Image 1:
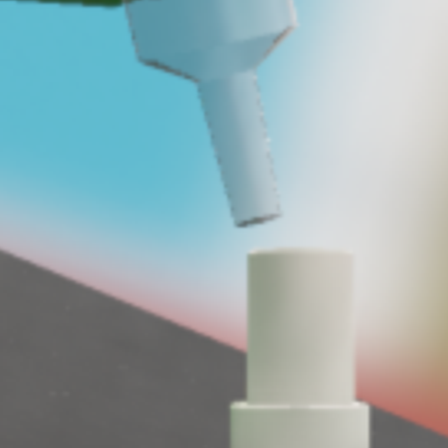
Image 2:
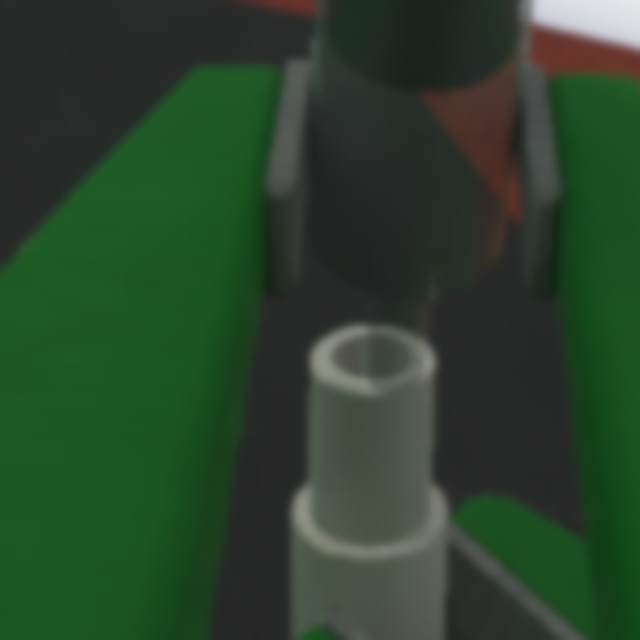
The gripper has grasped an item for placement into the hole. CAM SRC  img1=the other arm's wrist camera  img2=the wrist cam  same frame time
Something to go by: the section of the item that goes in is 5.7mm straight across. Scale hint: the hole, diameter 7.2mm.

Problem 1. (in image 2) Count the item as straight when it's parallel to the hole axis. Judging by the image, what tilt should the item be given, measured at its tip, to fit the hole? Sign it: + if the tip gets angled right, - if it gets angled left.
2°
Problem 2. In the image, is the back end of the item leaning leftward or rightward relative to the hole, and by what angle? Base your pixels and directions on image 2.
Rightward, 2°
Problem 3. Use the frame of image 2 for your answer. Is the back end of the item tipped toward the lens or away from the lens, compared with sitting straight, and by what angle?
Toward the lens, 18°
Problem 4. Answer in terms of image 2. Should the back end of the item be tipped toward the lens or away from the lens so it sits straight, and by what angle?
Away from the lens, 18°
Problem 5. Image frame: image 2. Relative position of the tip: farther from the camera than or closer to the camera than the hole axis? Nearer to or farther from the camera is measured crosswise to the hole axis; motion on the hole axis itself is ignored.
Closer
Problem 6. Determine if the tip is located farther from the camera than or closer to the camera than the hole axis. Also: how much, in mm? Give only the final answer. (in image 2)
6.5 mm closer
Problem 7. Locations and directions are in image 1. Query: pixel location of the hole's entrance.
(300, 250)
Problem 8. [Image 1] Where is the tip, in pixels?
(258, 220)
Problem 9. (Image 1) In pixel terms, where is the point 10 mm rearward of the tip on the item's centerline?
(235, 118)
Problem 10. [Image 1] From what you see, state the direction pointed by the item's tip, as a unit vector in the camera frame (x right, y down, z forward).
[0.22, 0.96, 0.18]
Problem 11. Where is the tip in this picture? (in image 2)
(393, 371)
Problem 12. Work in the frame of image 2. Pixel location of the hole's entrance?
(372, 355)
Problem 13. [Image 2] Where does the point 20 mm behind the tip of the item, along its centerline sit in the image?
(408, 197)
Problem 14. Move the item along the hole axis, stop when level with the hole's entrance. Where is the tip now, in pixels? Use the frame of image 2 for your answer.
(392, 398)
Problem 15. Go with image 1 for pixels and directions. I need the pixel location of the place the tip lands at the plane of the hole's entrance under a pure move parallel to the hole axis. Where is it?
(258, 247)
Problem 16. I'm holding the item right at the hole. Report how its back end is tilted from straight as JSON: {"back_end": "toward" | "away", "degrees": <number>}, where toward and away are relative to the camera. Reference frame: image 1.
{"back_end": "toward", "degrees": 13}
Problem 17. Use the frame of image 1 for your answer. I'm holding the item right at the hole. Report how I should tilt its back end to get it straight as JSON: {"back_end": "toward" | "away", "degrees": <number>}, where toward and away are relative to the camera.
{"back_end": "away", "degrees": 13}
